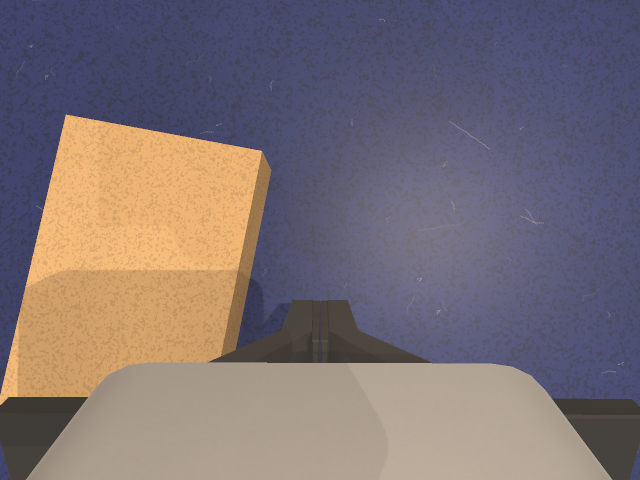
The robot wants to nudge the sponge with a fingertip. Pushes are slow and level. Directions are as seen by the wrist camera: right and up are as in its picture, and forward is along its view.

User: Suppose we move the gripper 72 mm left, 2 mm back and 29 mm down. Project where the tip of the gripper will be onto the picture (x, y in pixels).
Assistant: (105, 403)

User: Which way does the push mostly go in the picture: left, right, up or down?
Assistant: left

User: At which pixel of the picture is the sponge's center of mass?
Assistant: (147, 283)

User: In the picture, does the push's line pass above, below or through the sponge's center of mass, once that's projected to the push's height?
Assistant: Below it

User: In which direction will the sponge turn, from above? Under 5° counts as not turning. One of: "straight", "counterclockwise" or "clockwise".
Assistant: clockwise
